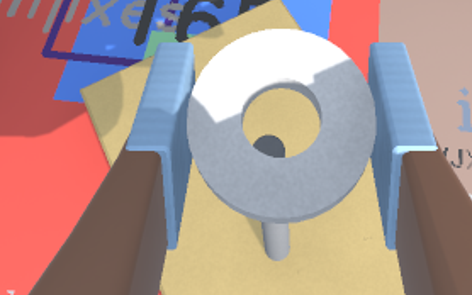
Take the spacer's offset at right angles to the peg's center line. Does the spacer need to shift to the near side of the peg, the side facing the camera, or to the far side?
near
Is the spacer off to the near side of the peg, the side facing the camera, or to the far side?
far
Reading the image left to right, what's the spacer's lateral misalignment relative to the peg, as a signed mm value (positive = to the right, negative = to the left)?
+2.7 mm
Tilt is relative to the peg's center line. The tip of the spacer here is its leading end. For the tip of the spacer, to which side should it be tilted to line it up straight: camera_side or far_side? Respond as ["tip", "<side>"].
["tip", "camera_side"]
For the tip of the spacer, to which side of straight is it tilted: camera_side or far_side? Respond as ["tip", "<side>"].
["tip", "far_side"]
